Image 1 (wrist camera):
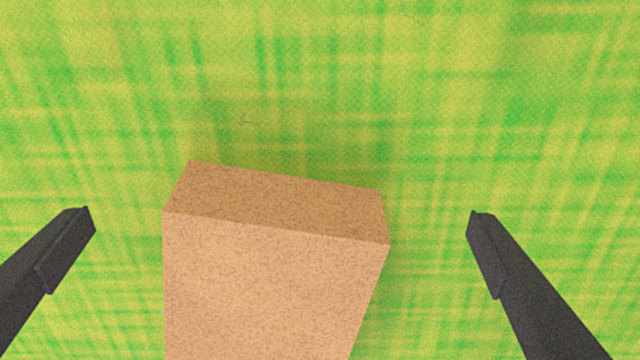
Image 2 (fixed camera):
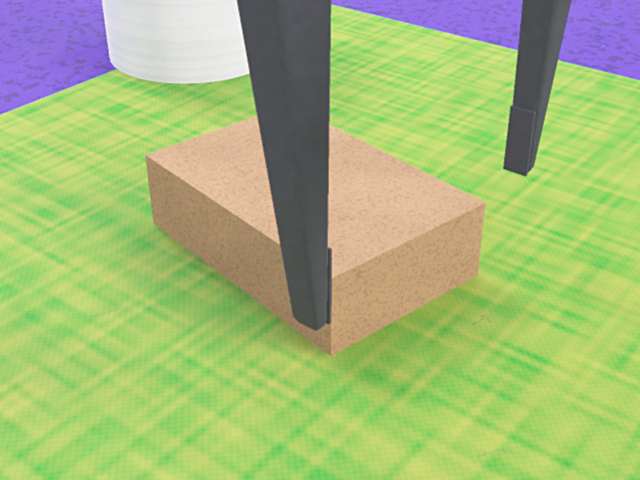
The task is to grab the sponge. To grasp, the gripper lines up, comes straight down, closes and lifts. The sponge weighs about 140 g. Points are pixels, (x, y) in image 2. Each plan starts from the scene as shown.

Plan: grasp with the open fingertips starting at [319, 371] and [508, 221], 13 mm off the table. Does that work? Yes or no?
No

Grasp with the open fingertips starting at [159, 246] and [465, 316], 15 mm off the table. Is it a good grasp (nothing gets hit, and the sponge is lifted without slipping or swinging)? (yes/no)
no

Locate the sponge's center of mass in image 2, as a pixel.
[307, 213]

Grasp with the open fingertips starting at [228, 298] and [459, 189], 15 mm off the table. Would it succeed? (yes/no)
yes

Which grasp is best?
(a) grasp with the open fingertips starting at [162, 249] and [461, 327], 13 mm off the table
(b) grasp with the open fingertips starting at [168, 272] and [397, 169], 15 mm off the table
(b)

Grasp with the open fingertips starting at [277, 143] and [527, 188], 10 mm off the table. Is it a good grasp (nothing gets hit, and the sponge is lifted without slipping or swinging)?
No.

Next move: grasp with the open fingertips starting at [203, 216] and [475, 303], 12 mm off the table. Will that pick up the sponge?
No.

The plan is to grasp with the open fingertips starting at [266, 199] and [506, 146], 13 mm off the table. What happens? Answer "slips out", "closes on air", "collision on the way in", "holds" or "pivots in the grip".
collision on the way in
